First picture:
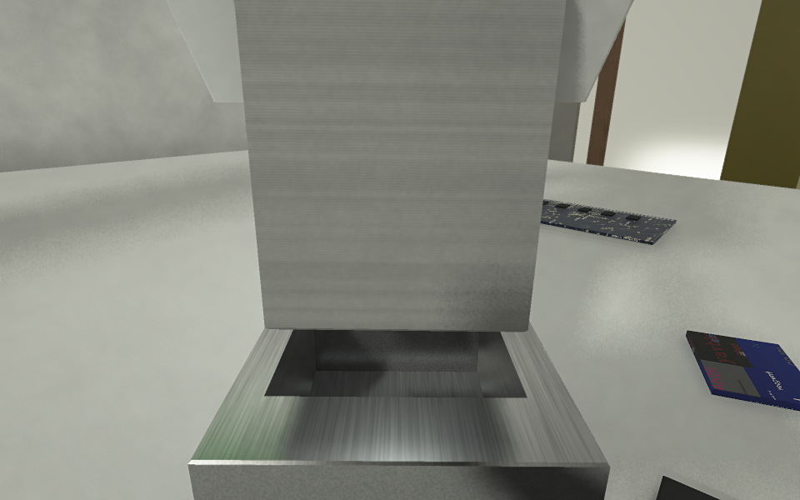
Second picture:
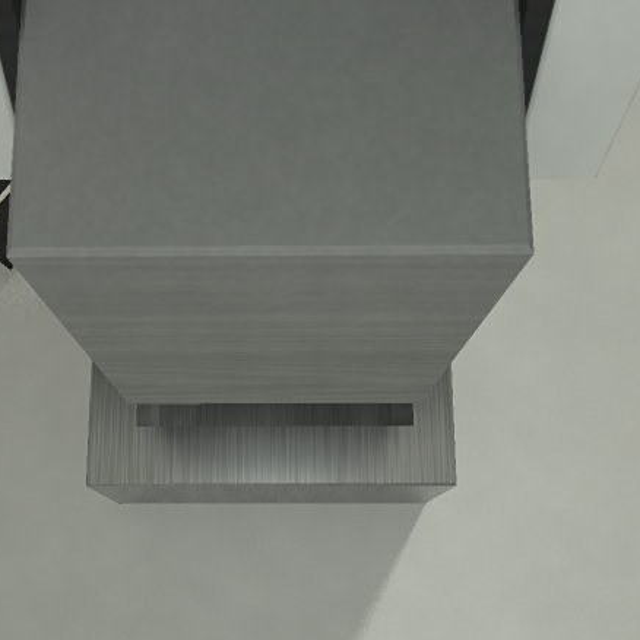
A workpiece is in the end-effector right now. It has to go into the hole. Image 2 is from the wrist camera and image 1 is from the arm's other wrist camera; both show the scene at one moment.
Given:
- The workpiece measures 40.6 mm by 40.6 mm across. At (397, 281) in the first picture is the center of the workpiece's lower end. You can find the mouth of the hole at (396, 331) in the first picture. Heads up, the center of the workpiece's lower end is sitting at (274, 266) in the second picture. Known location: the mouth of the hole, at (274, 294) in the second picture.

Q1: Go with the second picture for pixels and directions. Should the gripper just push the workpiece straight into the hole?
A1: Yes. It's lined up and straight, so guide it straight in.
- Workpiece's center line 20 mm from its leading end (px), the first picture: (398, 179)
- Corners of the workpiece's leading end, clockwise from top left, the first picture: (313, 247), (481, 249), (523, 332), (269, 329)
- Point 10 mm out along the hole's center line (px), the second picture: (274, 269)
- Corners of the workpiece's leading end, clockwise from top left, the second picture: (141, 141), (407, 139), (415, 399), (133, 400)
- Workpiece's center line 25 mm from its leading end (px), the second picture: (272, 182)
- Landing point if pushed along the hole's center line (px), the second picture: (274, 294)
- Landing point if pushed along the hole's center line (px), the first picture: (396, 331)
